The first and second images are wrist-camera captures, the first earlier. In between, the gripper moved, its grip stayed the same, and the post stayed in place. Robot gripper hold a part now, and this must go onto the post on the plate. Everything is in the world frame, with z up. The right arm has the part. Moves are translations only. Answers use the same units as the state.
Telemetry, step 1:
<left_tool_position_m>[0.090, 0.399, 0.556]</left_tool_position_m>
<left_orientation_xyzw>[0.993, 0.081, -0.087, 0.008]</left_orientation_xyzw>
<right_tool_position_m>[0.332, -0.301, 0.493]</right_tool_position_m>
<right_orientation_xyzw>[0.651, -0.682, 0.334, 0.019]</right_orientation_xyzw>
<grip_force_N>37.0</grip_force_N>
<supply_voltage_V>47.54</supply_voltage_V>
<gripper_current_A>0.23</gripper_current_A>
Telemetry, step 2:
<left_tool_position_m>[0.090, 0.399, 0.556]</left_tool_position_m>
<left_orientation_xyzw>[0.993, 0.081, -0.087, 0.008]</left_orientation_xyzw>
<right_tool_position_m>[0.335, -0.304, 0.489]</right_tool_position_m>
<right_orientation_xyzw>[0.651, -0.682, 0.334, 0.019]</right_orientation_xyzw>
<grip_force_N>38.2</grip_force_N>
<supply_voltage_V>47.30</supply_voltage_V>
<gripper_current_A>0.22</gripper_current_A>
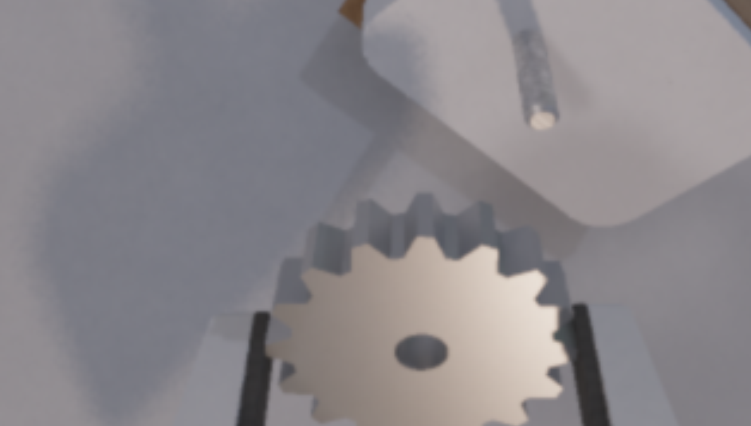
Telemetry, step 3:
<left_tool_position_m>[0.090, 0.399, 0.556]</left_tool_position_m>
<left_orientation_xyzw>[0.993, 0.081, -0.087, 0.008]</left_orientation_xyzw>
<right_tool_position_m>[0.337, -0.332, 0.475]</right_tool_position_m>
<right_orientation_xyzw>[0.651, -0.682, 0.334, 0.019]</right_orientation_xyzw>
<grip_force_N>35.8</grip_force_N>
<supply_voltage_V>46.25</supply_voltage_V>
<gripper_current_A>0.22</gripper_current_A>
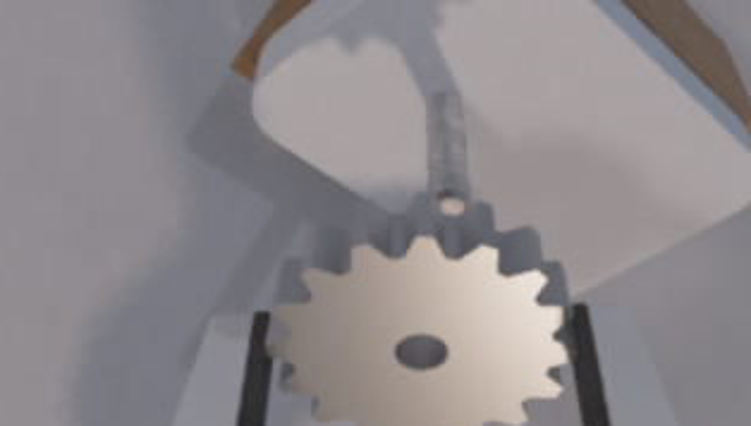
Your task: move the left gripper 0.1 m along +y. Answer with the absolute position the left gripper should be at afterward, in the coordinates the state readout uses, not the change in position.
[0.090, 0.499, 0.556]
